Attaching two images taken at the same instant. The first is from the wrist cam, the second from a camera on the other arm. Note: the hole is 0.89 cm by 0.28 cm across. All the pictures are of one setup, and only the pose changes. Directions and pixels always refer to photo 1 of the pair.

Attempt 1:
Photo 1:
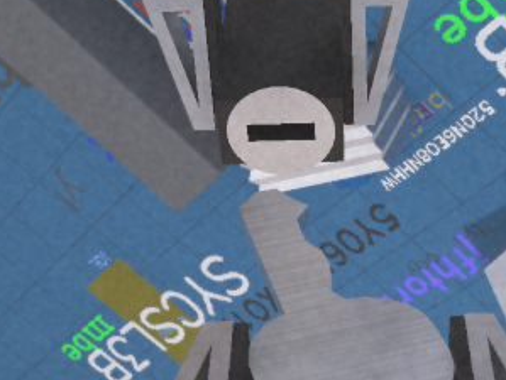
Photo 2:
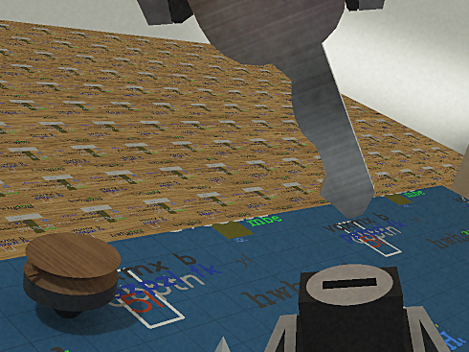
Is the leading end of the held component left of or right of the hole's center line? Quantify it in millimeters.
Left, 1 mm
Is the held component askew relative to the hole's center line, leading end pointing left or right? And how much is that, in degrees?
Left, 15 degrees
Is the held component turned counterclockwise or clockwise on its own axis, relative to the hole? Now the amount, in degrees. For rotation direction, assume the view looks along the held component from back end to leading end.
0 degrees
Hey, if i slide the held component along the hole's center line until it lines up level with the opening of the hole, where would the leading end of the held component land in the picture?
(269, 141)

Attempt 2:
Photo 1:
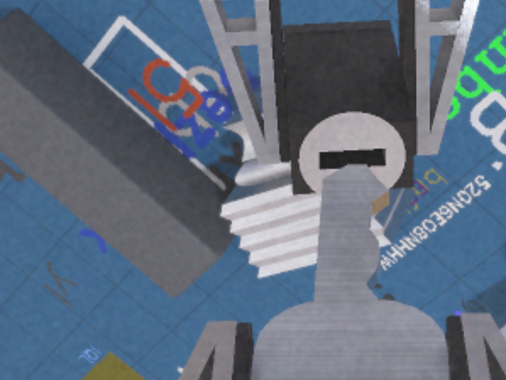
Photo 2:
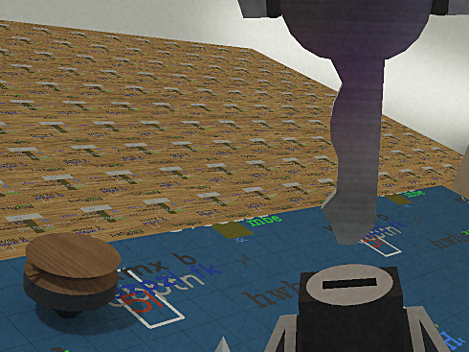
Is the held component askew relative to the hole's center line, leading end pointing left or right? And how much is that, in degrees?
Right, 6 degrees
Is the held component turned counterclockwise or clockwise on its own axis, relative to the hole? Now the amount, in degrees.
0 degrees
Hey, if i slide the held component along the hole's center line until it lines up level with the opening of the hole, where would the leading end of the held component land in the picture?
(351, 134)

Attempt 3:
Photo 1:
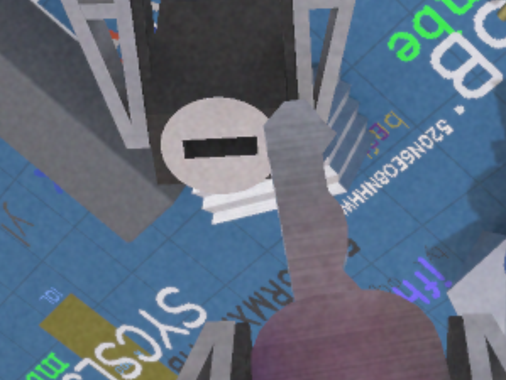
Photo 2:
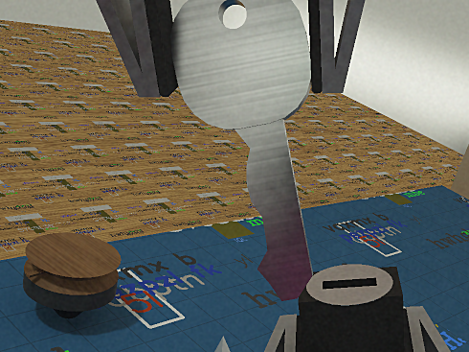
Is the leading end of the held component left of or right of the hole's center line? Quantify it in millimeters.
Right, 9 mm
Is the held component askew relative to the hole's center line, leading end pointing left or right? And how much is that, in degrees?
Left, 8 degrees
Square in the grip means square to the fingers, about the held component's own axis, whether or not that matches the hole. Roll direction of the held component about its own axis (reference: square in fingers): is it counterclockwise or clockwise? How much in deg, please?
Clockwise, 2 degrees
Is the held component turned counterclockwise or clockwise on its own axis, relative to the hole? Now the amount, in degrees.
0 degrees
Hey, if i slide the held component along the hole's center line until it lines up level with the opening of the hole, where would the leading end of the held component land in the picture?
(294, 99)

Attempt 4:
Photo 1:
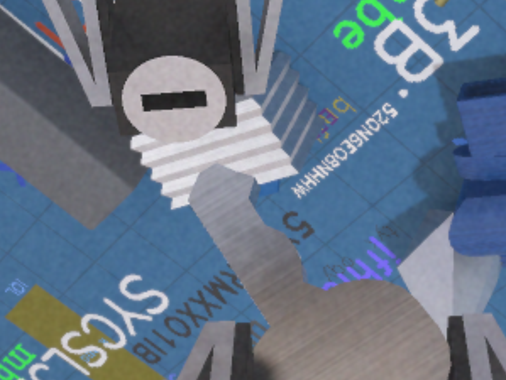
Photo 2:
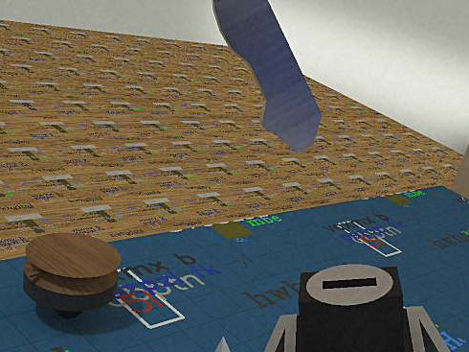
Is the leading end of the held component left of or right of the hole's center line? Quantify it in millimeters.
Right, 5 mm
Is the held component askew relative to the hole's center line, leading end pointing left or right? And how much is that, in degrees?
Left, 22 degrees
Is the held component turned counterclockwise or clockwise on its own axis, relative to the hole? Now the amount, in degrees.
Counterclockwise, 17 degrees
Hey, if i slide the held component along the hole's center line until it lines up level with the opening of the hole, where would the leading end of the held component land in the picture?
(207, 68)

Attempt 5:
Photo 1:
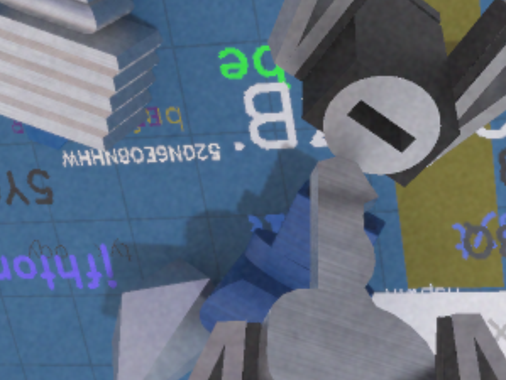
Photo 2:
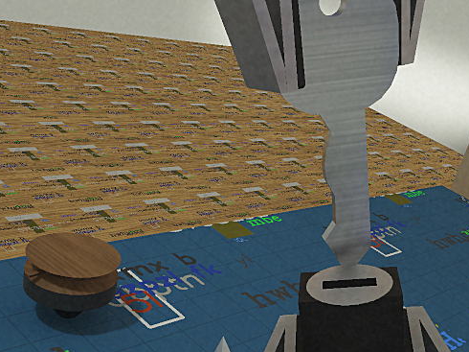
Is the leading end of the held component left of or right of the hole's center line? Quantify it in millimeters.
Left, 5 mm
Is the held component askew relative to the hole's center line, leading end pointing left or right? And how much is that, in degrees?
0 degrees
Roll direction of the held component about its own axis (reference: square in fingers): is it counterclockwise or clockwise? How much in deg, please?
Clockwise, 27 degrees
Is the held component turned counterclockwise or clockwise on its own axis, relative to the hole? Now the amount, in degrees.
Counterclockwise, 14 degrees
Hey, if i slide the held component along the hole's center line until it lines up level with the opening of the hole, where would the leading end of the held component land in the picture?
(344, 164)

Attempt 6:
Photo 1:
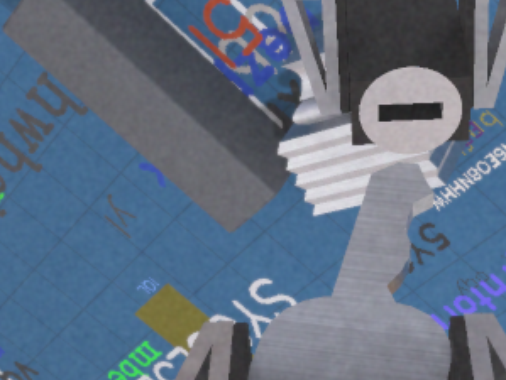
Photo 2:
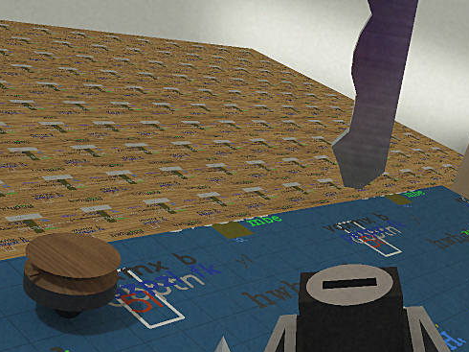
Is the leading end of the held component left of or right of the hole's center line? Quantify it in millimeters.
Left, 1 mm
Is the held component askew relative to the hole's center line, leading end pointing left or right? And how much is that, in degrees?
Right, 13 degrees
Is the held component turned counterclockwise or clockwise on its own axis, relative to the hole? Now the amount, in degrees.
Clockwise, 1 degree
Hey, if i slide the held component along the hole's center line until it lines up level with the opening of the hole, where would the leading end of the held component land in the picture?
(400, 93)
